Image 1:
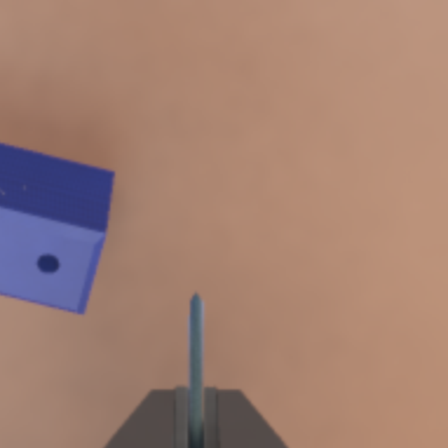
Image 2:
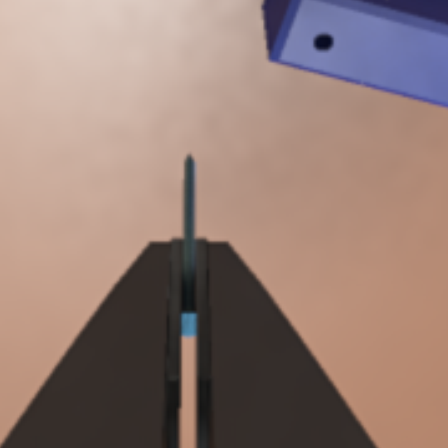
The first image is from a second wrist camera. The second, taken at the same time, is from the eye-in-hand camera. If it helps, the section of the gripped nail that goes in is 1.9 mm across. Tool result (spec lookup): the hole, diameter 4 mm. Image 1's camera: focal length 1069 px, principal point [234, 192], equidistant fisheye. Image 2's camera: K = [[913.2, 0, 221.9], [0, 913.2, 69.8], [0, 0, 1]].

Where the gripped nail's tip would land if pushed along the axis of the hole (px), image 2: [191, 82]
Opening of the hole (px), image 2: [323, 42]
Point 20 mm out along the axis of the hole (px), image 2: [336, 95]
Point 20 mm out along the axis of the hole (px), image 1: [34, 326]
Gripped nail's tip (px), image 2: [189, 153]
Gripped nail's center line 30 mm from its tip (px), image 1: [195, 421]

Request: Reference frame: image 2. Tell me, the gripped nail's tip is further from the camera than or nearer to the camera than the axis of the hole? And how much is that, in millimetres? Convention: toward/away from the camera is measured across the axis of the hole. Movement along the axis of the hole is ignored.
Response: Further, 5.9 mm
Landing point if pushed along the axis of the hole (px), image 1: [194, 216]
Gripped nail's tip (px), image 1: [196, 292]

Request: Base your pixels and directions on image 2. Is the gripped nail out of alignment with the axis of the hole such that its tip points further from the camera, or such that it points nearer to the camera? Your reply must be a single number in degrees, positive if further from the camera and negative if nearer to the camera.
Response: 1
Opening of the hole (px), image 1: [48, 263]

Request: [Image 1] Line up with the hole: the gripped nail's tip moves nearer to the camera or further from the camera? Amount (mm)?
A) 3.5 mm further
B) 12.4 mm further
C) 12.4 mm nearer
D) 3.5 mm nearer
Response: B
